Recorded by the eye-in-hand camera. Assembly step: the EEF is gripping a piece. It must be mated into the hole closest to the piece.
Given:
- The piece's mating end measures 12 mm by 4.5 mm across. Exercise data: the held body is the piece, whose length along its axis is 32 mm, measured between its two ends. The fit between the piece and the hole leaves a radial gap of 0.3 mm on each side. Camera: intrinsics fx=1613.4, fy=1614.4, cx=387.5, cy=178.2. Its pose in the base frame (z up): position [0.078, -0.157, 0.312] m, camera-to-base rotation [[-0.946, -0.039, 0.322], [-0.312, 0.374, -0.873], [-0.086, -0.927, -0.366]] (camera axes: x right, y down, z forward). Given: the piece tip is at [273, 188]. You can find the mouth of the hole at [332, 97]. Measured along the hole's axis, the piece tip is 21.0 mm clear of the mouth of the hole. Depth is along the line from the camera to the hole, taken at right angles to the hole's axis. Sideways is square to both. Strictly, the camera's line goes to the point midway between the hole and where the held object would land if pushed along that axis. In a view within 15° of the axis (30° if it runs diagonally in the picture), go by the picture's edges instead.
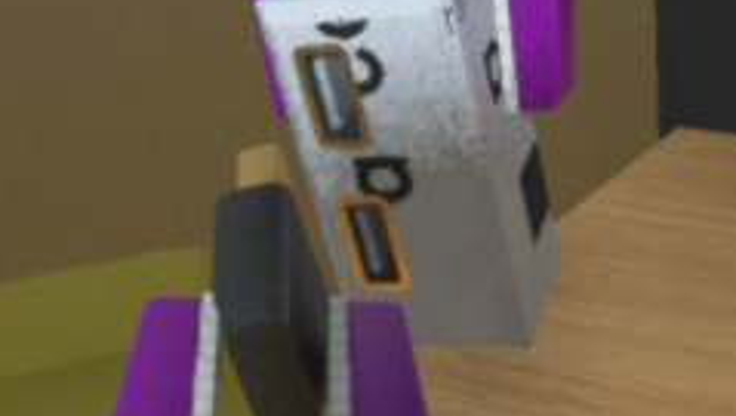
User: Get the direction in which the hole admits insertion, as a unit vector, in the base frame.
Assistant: [0.00, -0.98, 0.18]
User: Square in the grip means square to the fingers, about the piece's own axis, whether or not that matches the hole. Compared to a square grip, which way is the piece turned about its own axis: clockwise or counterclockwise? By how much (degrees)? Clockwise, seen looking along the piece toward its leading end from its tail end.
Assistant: counterclockwise, 17°
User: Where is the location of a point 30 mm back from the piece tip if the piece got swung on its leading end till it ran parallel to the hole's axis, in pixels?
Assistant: [167, 352]
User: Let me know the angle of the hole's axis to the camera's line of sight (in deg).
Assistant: 36°
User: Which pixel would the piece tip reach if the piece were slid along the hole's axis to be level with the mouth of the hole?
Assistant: [331, 96]
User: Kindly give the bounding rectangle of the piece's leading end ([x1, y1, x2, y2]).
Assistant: [238, 141, 306, 233]
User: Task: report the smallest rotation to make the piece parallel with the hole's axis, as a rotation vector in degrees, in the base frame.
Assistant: [4, -4, -20]
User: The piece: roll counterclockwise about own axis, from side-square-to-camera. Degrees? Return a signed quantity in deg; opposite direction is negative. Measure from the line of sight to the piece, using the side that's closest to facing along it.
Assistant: 16
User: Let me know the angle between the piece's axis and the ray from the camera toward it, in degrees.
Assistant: 35°
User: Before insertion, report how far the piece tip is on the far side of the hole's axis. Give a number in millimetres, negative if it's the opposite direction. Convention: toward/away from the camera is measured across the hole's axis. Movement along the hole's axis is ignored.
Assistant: -0.1
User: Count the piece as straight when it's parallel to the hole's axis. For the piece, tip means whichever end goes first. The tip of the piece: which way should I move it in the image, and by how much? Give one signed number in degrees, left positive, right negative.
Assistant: -18°
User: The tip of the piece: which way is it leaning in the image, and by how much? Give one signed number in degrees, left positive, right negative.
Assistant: 18°
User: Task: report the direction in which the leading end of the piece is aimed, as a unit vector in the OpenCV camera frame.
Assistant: [-0.06, -0.57, 0.82]
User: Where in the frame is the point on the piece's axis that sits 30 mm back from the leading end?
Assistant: [273, 363]
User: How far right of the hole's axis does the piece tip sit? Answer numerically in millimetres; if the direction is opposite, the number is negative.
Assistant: -0.1
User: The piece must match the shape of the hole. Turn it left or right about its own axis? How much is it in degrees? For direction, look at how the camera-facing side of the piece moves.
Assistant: 0°
